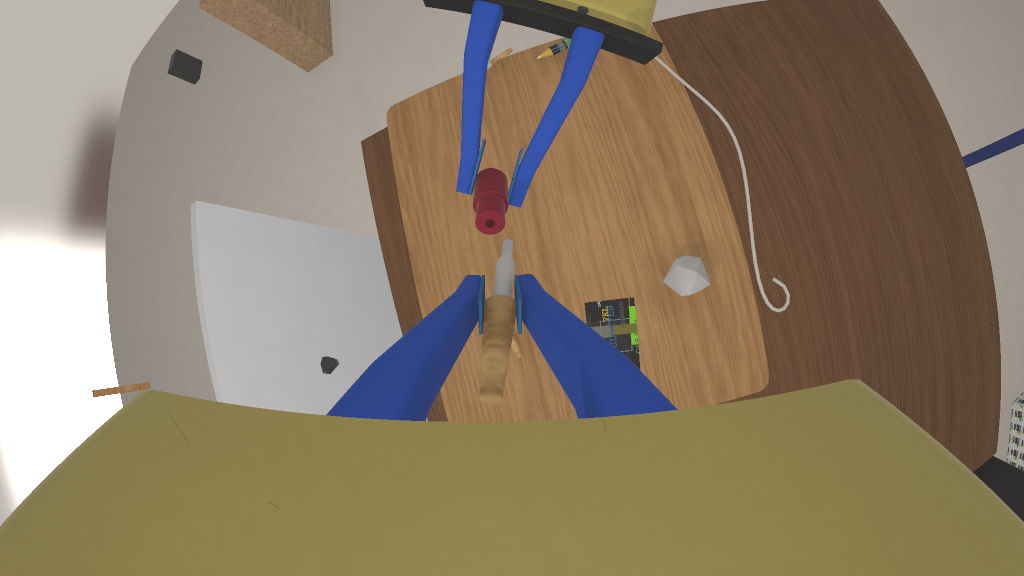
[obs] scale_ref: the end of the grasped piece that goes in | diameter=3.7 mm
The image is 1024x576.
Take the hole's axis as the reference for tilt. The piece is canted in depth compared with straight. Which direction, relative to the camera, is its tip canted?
Away from the camera
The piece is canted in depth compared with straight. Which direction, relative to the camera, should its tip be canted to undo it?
Toward the camera
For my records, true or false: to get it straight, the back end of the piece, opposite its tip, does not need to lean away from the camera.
False
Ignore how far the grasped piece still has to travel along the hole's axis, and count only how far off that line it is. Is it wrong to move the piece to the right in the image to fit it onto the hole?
Yes
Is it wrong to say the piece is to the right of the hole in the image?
No
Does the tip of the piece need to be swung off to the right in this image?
No.
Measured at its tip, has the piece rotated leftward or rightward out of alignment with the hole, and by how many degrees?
Rightward, 5°
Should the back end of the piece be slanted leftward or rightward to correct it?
It should be slanted rightward.
